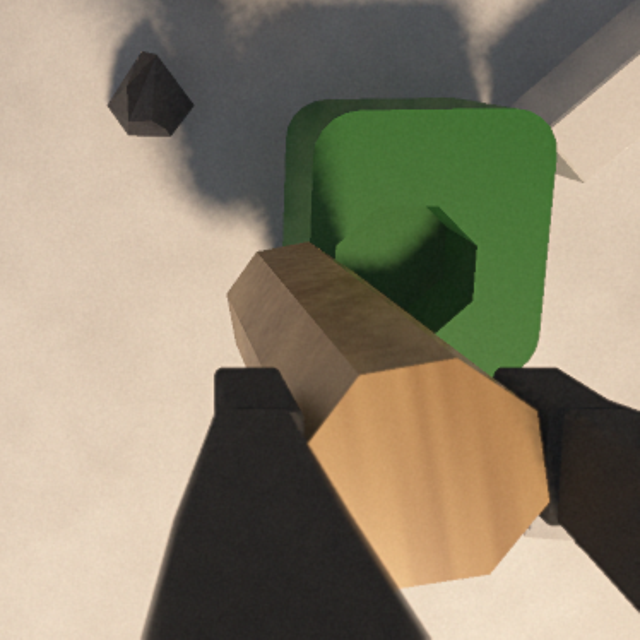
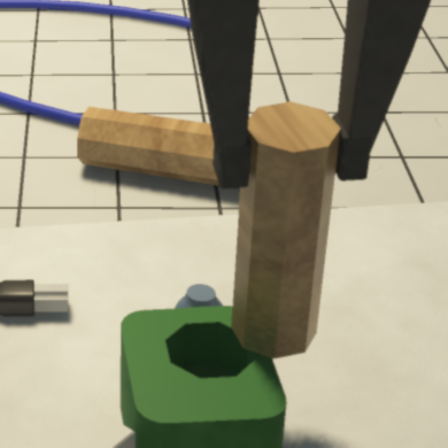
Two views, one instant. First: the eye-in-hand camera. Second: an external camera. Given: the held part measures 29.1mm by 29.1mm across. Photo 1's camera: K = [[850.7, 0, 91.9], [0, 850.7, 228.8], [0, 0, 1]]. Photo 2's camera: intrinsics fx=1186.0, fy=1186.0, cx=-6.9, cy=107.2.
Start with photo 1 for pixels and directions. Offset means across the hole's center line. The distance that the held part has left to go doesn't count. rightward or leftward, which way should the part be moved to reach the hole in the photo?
rightward

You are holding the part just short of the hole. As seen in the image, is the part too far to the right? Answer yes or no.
No

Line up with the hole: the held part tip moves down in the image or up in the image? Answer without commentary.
up

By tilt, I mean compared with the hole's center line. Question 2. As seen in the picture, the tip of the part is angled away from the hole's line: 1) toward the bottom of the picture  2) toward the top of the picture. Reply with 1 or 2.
1

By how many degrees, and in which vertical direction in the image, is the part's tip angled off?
4° down

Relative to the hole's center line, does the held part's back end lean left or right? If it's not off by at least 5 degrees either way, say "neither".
neither

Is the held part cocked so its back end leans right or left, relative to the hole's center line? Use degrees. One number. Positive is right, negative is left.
1
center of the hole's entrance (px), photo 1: (404, 273)
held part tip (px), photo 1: (293, 307)
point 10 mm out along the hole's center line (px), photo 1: (417, 285)
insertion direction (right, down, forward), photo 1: [0.07, -0.21, 0.98]
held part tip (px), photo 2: (273, 329)
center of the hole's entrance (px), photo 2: (210, 349)
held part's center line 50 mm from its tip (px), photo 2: (283, 223)
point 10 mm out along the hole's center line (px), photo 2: (211, 327)
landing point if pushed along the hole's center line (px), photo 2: (273, 332)
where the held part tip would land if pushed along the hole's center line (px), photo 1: (292, 305)
